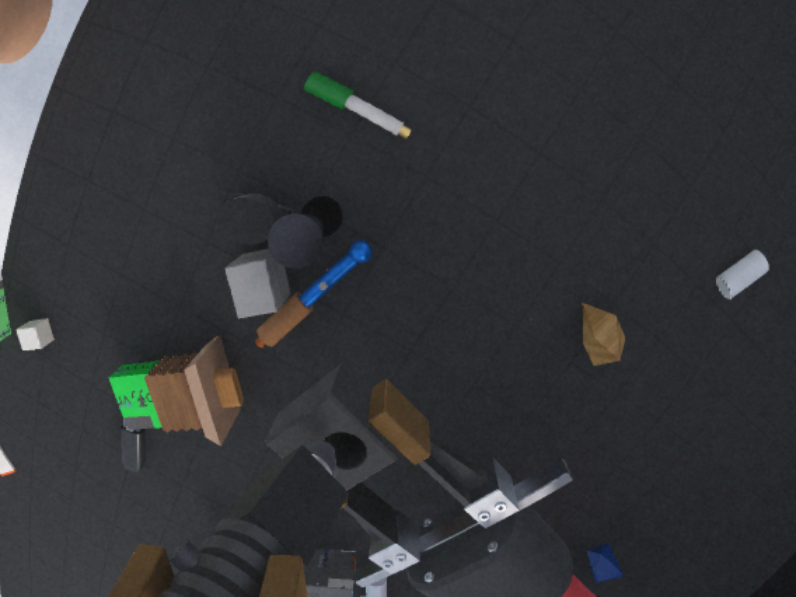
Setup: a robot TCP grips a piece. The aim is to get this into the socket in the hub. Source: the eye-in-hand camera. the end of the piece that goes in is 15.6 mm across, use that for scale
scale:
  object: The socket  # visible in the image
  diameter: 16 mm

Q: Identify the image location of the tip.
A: (325, 449)
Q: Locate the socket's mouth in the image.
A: (343, 451)
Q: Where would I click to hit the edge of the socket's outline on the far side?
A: (339, 467)
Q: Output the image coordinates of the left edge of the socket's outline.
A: (322, 445)
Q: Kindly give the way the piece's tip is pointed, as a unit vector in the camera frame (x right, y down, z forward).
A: [0.31, -0.42, 0.85]
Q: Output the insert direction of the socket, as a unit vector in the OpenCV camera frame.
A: [0.08, -0.46, 0.89]
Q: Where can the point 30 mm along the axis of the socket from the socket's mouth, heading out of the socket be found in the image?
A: (330, 510)
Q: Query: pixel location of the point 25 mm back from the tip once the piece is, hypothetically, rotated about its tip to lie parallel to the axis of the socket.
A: (312, 498)
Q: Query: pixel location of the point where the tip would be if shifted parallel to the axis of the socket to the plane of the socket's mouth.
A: (328, 442)
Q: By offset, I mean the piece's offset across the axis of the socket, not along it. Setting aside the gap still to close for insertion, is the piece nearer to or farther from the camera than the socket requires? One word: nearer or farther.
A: nearer
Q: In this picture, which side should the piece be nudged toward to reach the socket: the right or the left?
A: It should be nudged toward the right.
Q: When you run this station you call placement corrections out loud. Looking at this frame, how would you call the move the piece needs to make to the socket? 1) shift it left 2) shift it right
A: 2
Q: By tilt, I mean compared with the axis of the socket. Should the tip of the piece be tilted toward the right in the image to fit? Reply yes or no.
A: no
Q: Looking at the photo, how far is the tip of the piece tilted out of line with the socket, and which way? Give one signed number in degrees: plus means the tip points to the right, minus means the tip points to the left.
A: 13.1°
